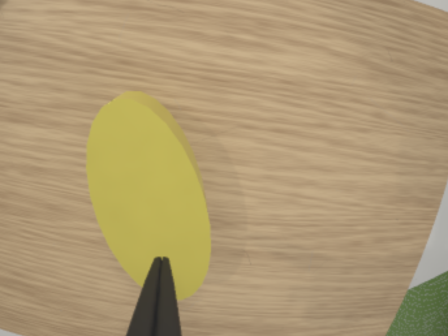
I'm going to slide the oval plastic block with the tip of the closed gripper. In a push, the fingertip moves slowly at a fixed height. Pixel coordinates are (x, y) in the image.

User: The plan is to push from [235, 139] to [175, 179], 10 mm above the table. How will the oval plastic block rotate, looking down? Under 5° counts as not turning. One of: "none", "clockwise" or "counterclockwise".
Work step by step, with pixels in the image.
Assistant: In the image, it goes mostly left.
The center of mass is at [152, 198]. Projected to the push's height, it's at [154, 192].
The push's line passes through the center of mass.
Pushing left, through the center of mass, slides it with almost no turn.
Answer: none
